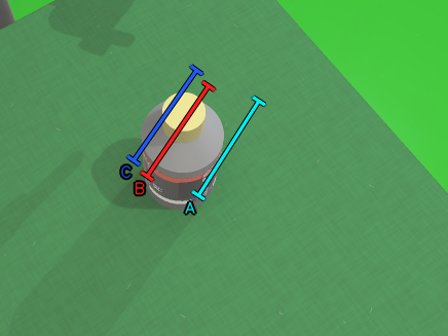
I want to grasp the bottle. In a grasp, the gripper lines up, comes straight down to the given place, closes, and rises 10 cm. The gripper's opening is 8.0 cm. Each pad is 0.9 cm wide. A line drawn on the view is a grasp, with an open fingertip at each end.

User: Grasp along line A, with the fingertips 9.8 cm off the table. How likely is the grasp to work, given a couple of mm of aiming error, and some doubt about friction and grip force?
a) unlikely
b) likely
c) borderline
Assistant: a
